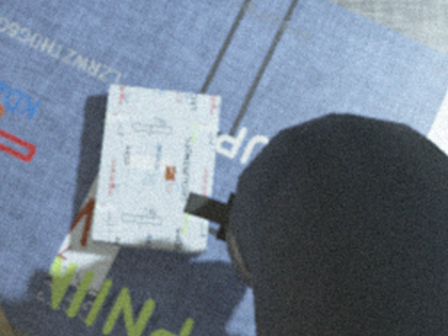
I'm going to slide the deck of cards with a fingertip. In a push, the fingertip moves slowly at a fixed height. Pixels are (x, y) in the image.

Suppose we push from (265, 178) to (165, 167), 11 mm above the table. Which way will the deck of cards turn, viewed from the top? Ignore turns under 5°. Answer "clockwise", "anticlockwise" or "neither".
neither
